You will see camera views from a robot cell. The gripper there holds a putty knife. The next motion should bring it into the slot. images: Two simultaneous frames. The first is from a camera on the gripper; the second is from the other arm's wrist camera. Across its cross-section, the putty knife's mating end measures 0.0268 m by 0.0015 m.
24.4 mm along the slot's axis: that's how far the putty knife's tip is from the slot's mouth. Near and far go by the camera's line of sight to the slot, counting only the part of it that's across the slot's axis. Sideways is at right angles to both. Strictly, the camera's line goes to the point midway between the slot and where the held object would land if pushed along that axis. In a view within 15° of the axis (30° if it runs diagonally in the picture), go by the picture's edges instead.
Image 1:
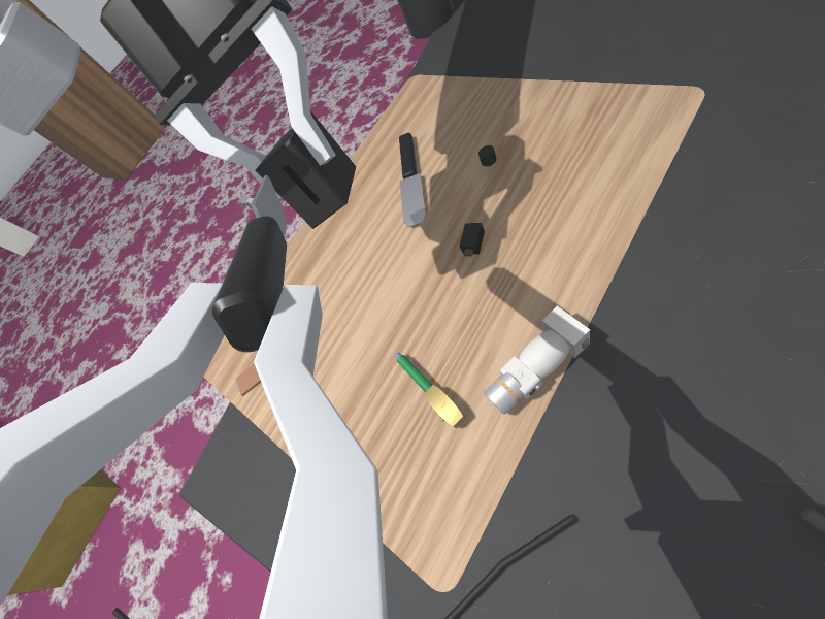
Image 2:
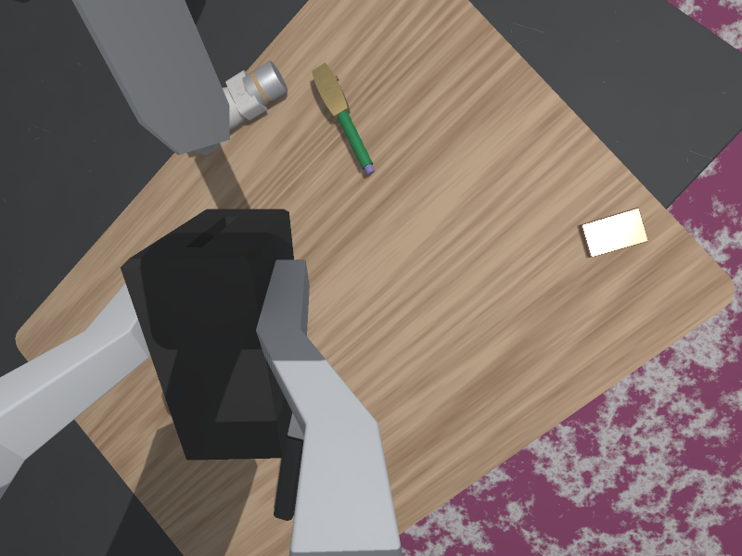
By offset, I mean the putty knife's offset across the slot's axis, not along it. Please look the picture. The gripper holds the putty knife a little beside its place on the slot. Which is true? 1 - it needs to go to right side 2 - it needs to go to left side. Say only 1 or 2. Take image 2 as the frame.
2
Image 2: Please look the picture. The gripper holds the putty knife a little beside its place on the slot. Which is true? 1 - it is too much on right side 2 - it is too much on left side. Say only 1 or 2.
1
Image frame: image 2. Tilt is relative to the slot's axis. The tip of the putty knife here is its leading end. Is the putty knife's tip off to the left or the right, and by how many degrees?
The right, 15°
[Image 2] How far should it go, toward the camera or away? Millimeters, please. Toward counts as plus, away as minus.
-10.0 mm
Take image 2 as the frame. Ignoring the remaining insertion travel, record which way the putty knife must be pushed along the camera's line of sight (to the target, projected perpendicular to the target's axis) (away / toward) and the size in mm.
Away, 10.0 mm
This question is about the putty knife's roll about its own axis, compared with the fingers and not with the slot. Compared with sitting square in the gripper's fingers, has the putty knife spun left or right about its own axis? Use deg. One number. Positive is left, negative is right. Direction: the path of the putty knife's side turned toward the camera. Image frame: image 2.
-15
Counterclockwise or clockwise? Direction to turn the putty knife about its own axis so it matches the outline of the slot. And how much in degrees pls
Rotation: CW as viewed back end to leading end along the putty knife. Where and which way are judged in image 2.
24° counterclockwise
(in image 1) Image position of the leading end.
[276, 196]
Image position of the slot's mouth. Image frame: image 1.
[302, 185]
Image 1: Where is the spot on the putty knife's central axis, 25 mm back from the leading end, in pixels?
[274, 206]
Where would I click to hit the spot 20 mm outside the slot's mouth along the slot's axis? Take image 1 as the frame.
[295, 198]
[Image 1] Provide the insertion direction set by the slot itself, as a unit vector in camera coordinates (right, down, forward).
[-0.03, -0.64, 0.77]
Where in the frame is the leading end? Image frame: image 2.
[205, 146]
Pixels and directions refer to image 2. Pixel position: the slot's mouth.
[214, 229]
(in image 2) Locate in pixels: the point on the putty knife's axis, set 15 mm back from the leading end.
[174, 80]
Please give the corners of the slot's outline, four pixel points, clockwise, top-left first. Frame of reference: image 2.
[184, 247], [224, 216], [238, 216], [202, 247]
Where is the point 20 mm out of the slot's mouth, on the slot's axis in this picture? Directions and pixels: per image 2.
[200, 160]
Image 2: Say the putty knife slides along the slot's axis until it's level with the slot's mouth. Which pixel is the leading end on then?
[223, 239]
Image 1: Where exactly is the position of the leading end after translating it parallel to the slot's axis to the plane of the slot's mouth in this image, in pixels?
[286, 180]
